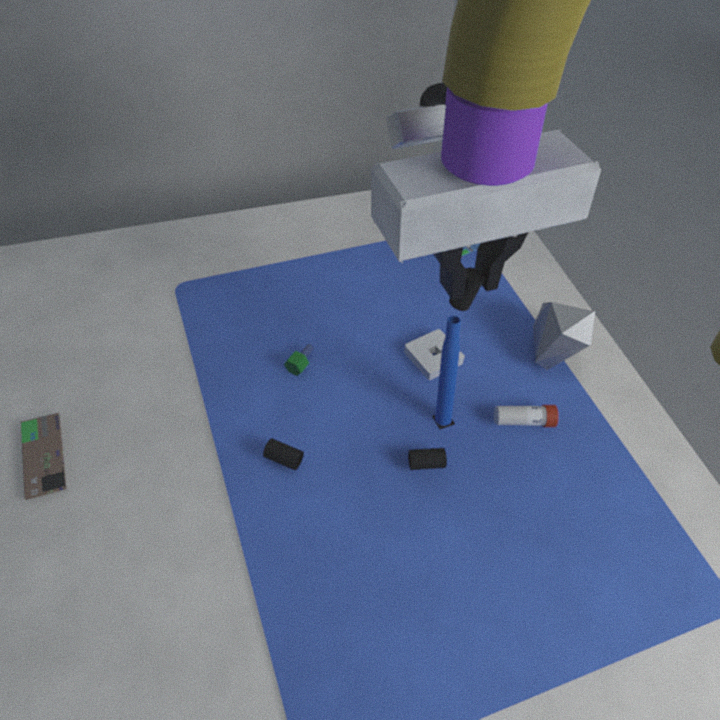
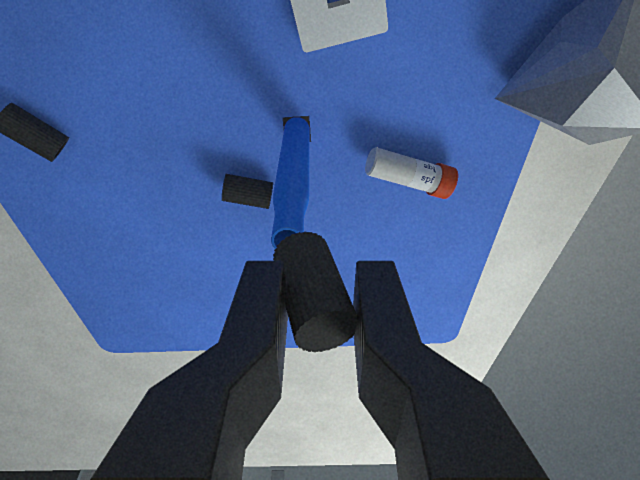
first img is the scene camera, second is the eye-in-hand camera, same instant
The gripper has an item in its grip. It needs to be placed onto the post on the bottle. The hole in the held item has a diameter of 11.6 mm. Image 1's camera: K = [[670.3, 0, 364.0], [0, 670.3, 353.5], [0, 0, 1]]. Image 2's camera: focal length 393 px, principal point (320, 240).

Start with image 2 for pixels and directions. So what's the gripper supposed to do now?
Tilt the item's rear end 15 deg to the left and 8 deg nearer to the camera, pivoting on its leading end. Move the item 4.4 mm to the left and 3.9 mm further from the camera. Then push it straight on.
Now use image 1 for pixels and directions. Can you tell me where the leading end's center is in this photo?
(459, 303)
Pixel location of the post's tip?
(454, 319)
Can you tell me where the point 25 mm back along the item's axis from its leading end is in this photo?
(472, 278)
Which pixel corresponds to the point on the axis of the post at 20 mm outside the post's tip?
(456, 298)
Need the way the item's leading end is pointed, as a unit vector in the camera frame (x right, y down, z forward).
[-0.28, 0.67, 0.69]
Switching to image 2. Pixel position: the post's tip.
(287, 241)
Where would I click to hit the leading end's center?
(300, 253)
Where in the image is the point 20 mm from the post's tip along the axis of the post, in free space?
(283, 280)
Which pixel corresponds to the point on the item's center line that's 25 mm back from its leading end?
(323, 320)
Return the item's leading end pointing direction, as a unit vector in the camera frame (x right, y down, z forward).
[-0.27, -0.66, 0.71]
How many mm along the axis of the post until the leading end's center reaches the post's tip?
11.7 mm
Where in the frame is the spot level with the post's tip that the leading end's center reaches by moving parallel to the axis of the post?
(301, 231)
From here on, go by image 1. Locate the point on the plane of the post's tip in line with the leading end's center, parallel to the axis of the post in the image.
(457, 315)
